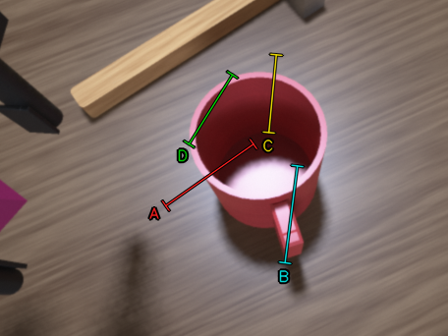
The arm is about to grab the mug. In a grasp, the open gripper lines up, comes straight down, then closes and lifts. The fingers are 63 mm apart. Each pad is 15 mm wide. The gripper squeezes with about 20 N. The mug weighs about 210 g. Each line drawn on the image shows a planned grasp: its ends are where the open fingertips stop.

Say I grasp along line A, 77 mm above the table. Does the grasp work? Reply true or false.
true
